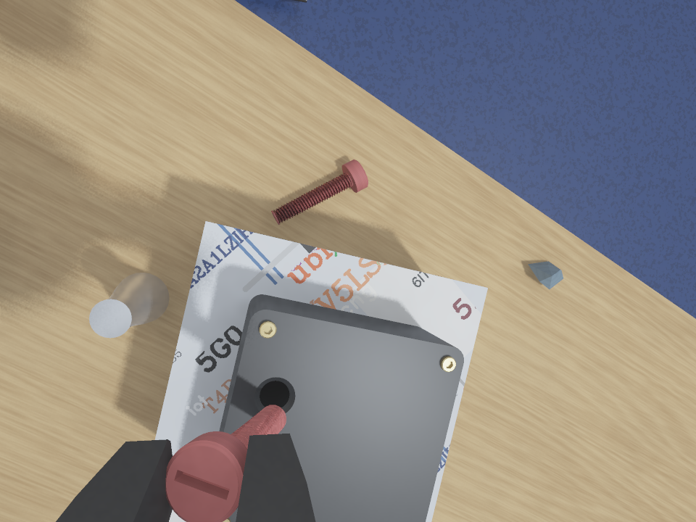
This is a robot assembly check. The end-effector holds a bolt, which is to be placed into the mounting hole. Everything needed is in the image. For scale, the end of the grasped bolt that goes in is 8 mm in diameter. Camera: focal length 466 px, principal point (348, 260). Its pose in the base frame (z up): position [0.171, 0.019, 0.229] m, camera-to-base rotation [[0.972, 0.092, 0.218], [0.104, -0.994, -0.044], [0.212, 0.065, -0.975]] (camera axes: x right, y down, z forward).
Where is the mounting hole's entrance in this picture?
(275, 397)

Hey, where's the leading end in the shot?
(273, 418)

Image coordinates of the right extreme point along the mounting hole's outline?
(289, 394)

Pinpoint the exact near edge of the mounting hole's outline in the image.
(272, 382)

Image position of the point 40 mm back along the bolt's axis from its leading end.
(219, 468)

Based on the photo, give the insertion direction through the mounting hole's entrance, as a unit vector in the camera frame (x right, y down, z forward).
[-0.21, -0.07, 0.98]

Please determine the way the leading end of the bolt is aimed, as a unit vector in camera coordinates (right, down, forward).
[0.11, 0.09, 0.99]

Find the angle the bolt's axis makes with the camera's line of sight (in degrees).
20.2 deg

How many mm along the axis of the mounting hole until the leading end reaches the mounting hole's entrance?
3 mm

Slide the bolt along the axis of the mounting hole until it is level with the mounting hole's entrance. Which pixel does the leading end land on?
(272, 414)

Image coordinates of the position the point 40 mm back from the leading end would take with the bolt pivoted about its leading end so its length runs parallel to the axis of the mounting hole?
(284, 497)

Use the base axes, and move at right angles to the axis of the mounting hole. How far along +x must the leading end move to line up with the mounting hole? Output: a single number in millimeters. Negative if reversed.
0

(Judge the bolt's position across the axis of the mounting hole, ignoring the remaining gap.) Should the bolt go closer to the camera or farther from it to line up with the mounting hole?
Closer

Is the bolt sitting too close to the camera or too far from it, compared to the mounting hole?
Too far

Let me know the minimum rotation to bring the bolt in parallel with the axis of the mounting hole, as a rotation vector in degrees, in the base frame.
[7, 19, 0]

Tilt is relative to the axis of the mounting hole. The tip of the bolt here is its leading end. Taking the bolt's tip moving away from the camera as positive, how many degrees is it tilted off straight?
11.7°

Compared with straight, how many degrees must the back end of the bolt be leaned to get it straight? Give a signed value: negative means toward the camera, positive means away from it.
+11.7°

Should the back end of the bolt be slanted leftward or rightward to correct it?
It should be slanted rightward.

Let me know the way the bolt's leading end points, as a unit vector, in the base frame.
[0.33, -0.12, -0.94]

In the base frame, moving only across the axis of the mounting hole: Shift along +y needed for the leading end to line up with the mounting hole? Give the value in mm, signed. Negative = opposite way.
5

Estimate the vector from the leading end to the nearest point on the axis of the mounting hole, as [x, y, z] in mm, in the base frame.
[0.2, 5.1, 0.0]

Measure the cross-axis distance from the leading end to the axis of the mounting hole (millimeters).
5 mm
